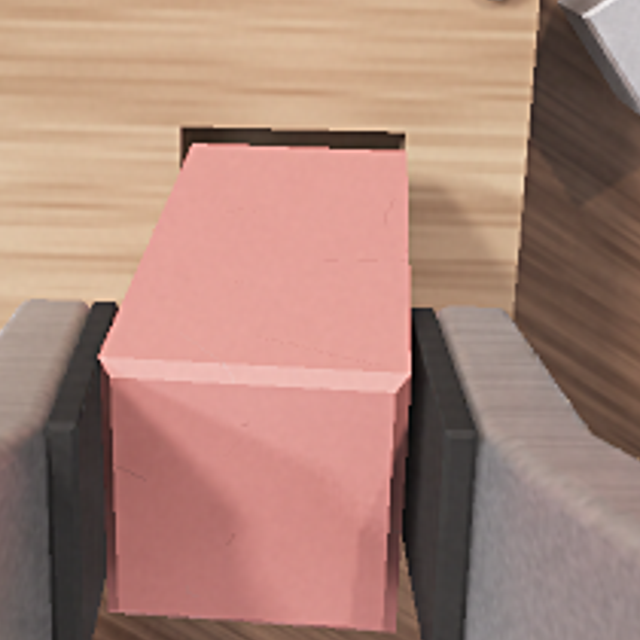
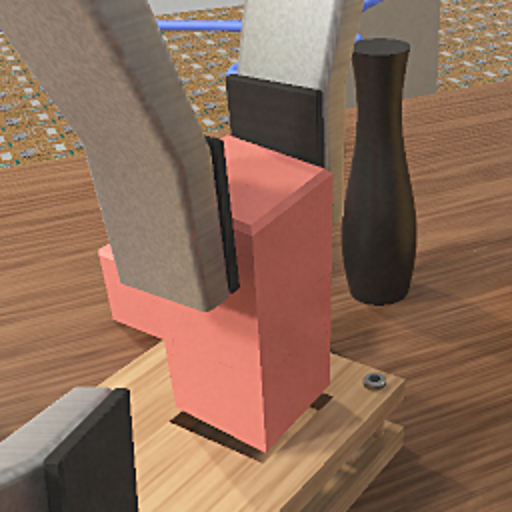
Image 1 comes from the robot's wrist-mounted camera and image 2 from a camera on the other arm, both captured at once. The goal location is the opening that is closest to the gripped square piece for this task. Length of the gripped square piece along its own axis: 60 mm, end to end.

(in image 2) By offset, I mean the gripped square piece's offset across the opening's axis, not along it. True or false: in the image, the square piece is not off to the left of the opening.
True

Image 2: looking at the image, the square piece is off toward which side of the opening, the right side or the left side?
the right side

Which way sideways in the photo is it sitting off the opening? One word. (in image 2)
right

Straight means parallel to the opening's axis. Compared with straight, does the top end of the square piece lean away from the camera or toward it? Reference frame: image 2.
toward

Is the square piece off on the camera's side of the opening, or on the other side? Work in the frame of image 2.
the other side

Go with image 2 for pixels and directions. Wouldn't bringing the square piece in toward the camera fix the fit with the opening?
Yes
